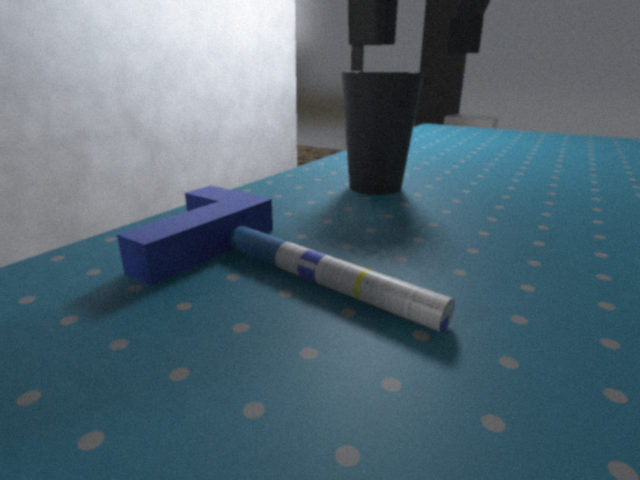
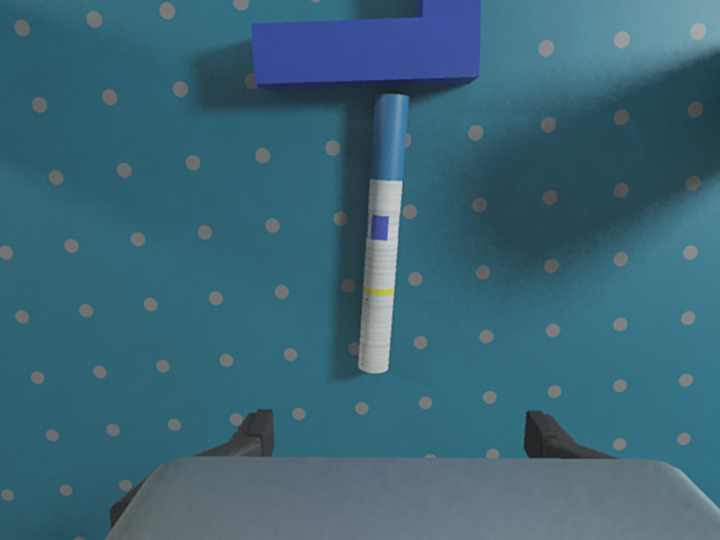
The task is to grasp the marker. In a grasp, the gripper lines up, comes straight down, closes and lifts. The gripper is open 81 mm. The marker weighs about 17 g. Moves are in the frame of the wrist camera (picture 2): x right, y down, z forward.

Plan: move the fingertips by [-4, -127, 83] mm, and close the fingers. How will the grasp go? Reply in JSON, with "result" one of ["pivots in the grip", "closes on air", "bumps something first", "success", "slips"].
{"result": "success"}

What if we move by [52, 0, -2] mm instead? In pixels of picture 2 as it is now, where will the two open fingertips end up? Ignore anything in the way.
[434, 430] and [690, 431]

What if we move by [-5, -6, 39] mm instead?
[278, 383] and [481, 384]

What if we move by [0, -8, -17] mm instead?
[264, 418] and [543, 420]

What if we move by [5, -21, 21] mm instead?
[297, 351] and [519, 352]

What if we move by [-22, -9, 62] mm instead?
[248, 365] and [430, 365]

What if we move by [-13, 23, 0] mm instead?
[234, 497] and [483, 499]
